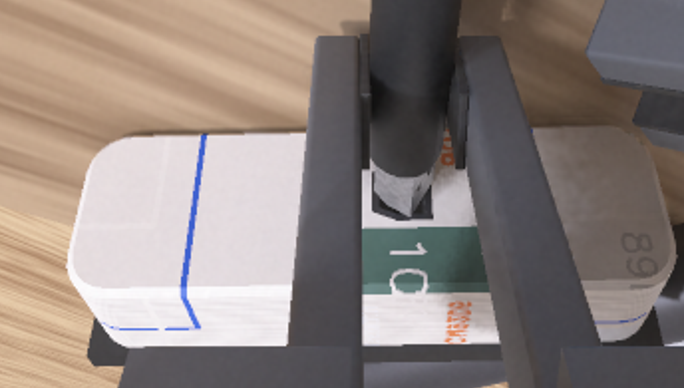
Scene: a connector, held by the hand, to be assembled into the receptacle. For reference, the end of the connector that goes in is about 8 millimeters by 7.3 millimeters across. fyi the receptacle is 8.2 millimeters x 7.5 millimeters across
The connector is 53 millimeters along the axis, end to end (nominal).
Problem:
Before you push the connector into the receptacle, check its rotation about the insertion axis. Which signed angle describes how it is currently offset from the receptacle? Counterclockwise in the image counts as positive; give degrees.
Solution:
-31°
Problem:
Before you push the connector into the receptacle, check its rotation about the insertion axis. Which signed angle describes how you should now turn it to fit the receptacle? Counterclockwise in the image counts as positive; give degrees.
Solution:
+31°
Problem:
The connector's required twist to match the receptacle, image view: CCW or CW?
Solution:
CCW
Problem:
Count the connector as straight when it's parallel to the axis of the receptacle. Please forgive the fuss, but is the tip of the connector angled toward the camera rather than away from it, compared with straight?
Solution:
Yes
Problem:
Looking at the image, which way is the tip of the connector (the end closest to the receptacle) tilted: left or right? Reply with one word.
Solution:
left
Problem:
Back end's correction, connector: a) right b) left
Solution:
b
